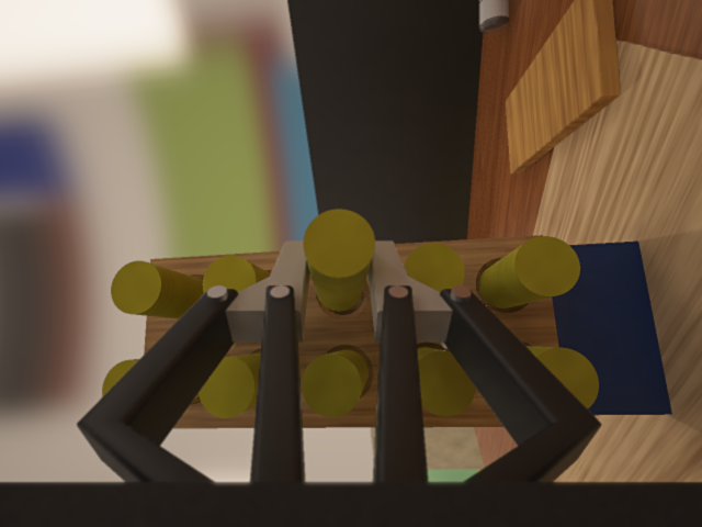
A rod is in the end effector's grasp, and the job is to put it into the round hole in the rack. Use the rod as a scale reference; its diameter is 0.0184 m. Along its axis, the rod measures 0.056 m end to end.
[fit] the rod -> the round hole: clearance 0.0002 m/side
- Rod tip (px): (339, 288)
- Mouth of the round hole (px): (342, 292)
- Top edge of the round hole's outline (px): (342, 270)
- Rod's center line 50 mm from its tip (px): (339, 249)
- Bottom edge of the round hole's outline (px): (342, 314)
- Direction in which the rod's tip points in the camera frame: [0.00, 0.26, 0.96]
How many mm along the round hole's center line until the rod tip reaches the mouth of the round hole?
Can't tell exactly from nearly end-on: roughly 2 to 19 mm. A look from the side would help.
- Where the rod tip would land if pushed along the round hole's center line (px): (342, 291)
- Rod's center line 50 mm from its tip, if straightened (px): (316, 263)
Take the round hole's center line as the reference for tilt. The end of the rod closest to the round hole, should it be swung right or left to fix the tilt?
It should be swung right.
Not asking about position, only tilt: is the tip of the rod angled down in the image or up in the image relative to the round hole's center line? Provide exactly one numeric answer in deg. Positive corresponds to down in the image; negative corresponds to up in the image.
4
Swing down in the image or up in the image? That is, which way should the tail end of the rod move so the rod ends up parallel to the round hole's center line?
Down
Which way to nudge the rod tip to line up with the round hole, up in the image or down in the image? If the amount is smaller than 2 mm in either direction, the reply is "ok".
ok
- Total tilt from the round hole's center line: 8°
